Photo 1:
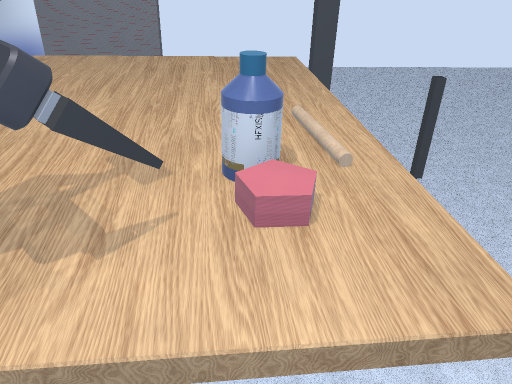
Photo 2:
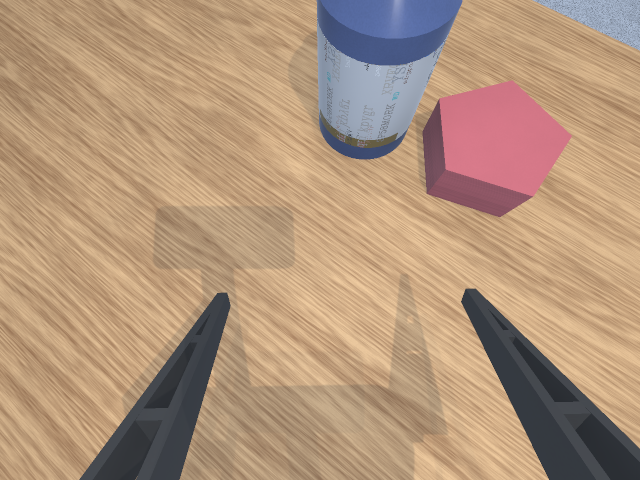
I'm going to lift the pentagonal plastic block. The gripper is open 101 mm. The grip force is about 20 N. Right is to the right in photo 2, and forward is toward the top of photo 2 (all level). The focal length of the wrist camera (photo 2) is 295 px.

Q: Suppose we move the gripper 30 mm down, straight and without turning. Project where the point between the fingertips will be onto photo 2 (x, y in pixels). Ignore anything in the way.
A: [341, 302]

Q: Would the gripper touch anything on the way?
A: No.

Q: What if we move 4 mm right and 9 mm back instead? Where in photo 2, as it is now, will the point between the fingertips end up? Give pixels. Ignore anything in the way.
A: [356, 317]

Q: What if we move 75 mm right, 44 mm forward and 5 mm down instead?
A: [497, 207]

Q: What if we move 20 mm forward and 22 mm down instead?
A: [341, 262]
